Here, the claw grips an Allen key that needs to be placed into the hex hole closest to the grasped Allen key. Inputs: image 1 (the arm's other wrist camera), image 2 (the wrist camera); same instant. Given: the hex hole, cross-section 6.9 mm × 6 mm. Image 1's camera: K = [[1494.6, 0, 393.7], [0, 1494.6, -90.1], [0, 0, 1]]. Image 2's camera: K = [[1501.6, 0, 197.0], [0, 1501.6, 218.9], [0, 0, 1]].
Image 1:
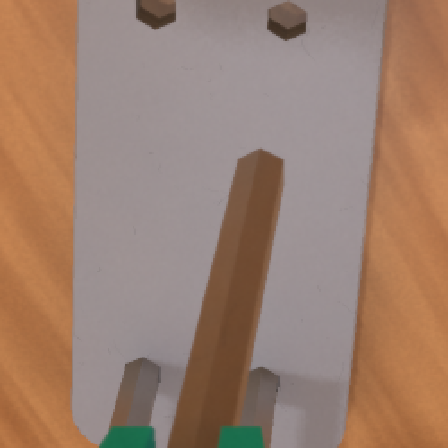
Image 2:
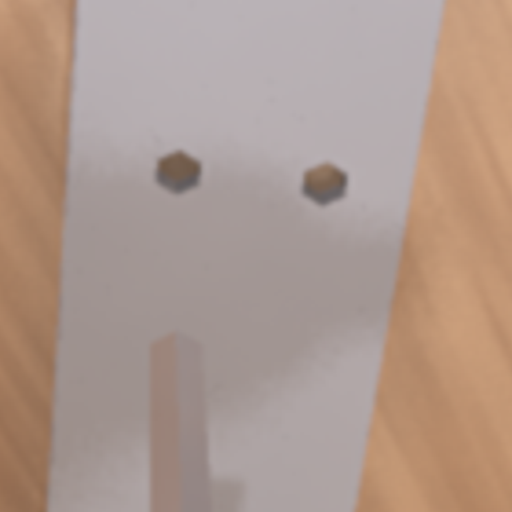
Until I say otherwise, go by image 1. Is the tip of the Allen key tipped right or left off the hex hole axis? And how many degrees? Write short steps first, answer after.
Tip at (261, 169)
30 mm back along its center line: (229, 316)
If it were straight, that would be at (236, 319)
The difference has a component of 6.8 px left
At about 9.42 px/mm, that's 6.8 / 9.42 = 0.7 mm
Its back end leans asin(0.7 / 30) = 1° that way, so its tip points right
Answer: 1° right
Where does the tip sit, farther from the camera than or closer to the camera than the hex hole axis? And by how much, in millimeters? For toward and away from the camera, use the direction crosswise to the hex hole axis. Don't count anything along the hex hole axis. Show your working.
Image 1: tip at (261, 169), hex hole at (287, 20)
Image 2: tip at (176, 354), hex hole at (178, 172)
Let g be the gap along the axis, d the offset away from image 1's camera, and s the offset to the right in image 1
s ≈ -0.1 mm
In image 1 it looks 18.8 mm out along the axis: 0.44 g + 0.9 d = 18.8
In image 2 it looks 19.9 mm out along the axis: 0.44 g - 0.89 d - 0.14 s = 19.9
Solving: g = 44.0 mm, d = -0.6 mm
Answer: 0.6 mm closer
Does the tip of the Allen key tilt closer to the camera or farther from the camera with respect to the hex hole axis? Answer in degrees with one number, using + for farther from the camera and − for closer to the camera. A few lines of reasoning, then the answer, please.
Tip at (261, 169)
30 mm back along its center line: (229, 316)
If it were straight, that would be at (236, 319)
The difference has a component of 1.6 px closer to the camera
At about 7.75 px/mm, that's 1.6 / 7.75 = 0.2 mm
Its back end leans asin(0.2 / 30) = 0° that way
Answer: 0
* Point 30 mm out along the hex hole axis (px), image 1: (270, 119)
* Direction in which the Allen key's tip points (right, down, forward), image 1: [0.03, -0.36, 0.93]
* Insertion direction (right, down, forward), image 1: [0.01, -0.37, 0.93]
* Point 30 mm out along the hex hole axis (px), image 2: (177, 283)
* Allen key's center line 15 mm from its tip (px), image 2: (178, 435)
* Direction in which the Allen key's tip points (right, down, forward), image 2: [-0.03, -0.47, 0.88]
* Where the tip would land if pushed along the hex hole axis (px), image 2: (177, 178)
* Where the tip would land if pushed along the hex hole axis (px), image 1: (287, 15)
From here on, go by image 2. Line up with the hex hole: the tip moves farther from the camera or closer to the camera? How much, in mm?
0.9 mm closer
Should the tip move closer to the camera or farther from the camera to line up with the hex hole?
Closer
